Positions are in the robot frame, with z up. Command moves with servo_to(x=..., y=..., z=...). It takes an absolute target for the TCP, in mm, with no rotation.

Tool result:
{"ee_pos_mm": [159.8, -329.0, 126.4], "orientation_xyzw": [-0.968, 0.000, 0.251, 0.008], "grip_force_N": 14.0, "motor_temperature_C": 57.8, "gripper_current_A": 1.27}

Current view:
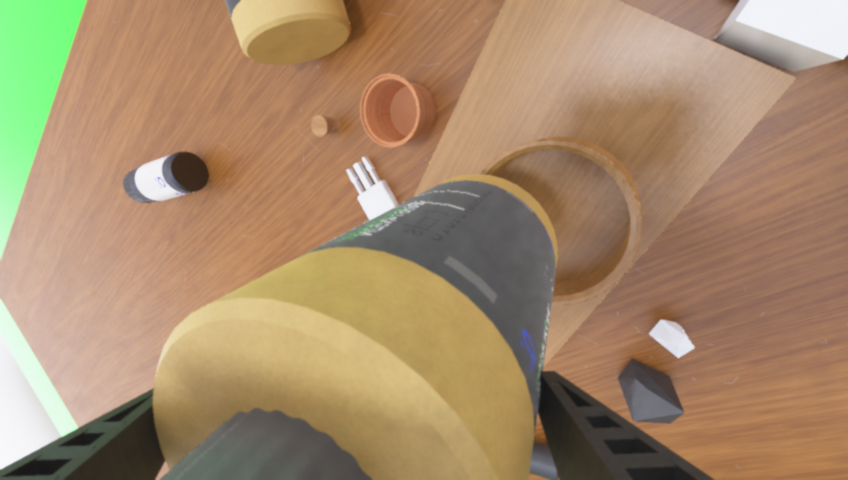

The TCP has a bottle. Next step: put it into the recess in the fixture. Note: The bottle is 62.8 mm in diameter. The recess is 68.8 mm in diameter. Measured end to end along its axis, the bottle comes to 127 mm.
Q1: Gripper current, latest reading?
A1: 1.27 A
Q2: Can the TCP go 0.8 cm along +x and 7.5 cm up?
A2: servo_to(x=167.8, y=-329.0, z=201.4)
